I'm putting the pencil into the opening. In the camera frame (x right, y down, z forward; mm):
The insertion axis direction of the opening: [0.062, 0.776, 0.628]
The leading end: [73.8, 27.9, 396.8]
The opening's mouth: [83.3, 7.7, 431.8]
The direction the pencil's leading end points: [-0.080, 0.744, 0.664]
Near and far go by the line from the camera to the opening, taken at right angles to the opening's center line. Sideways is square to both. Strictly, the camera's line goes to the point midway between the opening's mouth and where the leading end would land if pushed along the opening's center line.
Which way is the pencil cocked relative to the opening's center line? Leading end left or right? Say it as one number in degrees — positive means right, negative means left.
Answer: -9
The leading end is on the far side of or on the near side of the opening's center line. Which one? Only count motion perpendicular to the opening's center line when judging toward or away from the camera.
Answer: Near side
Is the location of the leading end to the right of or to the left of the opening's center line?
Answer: Left
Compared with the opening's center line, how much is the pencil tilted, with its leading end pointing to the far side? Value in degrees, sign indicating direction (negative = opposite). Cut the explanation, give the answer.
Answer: 1
